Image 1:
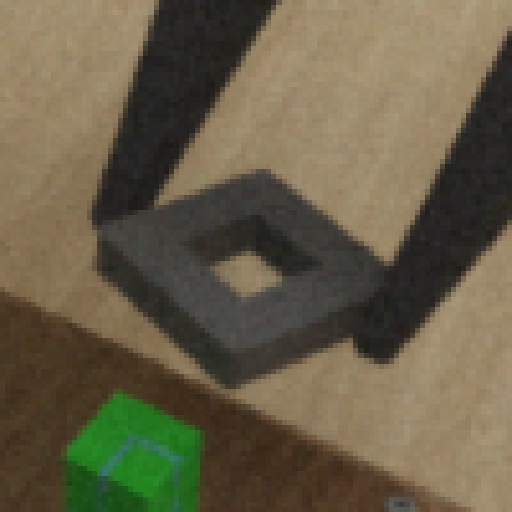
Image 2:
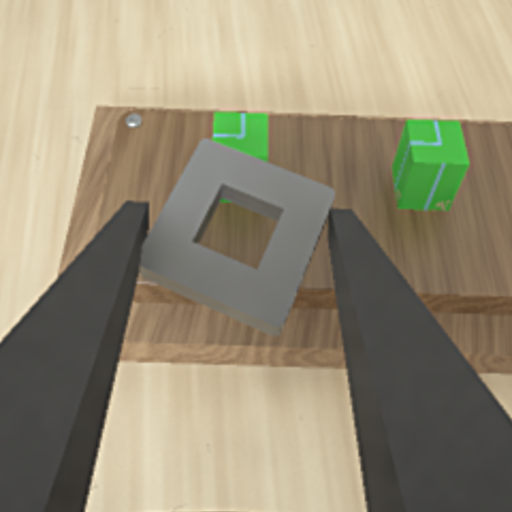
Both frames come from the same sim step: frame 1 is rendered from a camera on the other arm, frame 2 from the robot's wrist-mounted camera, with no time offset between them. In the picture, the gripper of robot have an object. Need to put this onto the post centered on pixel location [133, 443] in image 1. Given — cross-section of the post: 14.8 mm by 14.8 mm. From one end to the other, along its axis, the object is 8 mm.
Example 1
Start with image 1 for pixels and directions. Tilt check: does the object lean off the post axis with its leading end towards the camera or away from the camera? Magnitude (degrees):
6.4° towards
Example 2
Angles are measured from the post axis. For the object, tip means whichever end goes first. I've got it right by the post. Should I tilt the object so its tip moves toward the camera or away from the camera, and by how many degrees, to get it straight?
Tip away from the camera, 6.4°
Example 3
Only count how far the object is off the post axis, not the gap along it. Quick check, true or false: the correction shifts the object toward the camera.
True
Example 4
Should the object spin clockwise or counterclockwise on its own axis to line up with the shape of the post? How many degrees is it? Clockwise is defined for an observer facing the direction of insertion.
22.1° counterclockwise
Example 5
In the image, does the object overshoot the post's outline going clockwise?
Yes.
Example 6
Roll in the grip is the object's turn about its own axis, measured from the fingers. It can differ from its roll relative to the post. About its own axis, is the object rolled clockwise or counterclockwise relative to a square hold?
Clockwise
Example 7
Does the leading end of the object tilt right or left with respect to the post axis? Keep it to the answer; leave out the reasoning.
Left
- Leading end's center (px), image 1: (243, 292)
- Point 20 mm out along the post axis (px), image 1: (136, 350)
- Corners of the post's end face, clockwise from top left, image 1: (117, 391), (202, 432), (149, 498), (63, 454)
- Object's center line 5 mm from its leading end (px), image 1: (248, 268)
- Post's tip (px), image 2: (240, 133)
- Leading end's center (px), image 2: (238, 238)
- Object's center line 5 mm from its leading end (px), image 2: (238, 230)
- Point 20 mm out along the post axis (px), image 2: (242, 83)
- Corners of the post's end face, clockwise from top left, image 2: (214, 111), (268, 113), (267, 156), (211, 154)
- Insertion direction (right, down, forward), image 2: [-0.04, 0.67, 0.74]
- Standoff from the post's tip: 3 mm
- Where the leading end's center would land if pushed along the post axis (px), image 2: (238, 244)
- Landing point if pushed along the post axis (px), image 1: (242, 306)
